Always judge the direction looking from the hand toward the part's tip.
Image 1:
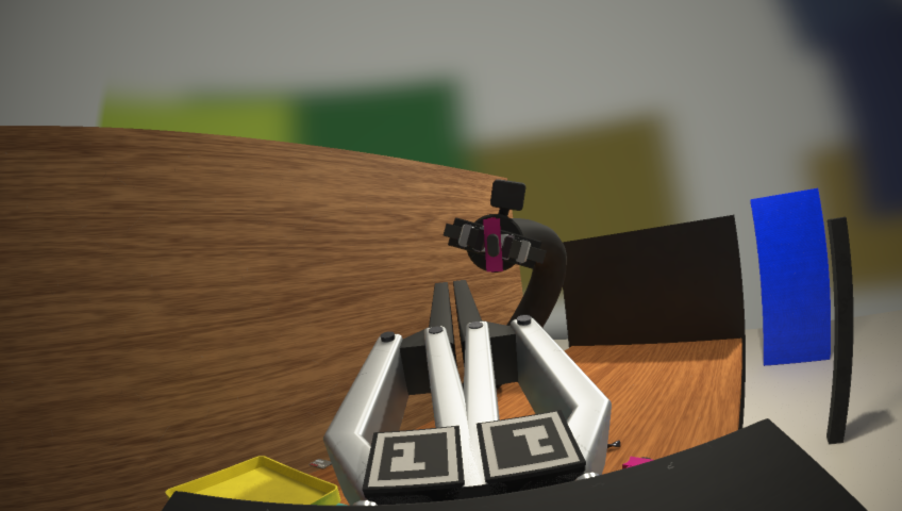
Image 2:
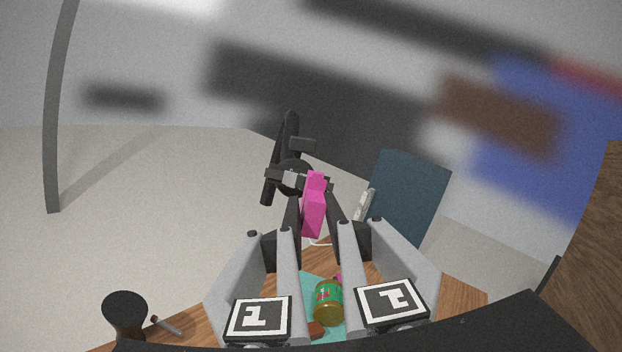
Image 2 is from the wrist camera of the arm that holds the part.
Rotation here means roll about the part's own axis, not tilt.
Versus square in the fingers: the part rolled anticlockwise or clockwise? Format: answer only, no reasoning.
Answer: Clockwise
